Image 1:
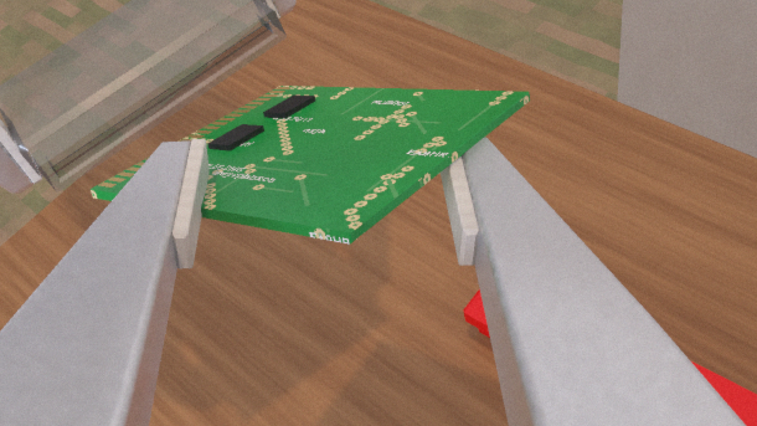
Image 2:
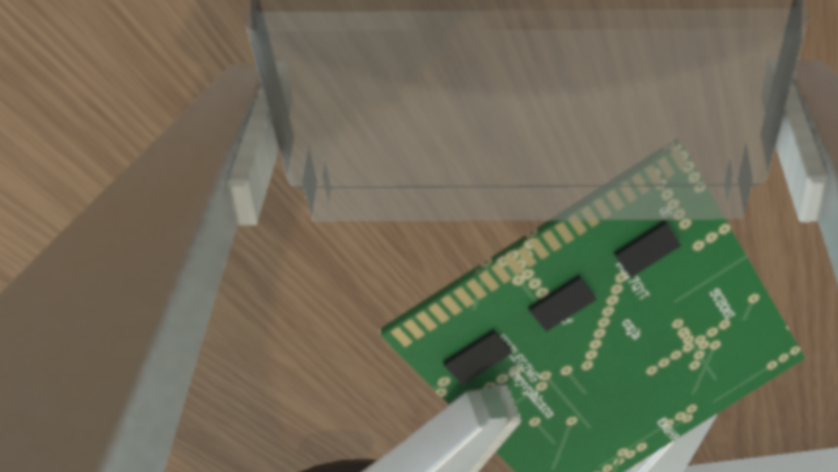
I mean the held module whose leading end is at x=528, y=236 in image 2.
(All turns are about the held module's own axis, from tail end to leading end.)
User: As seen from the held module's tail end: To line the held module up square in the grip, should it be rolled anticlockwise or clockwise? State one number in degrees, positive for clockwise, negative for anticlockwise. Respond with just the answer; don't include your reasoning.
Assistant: 17
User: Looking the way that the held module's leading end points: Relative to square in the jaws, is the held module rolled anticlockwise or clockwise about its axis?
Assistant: anticlockwise
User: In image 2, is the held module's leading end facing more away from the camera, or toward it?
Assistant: toward
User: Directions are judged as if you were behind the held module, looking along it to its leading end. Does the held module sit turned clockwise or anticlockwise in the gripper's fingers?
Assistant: anticlockwise
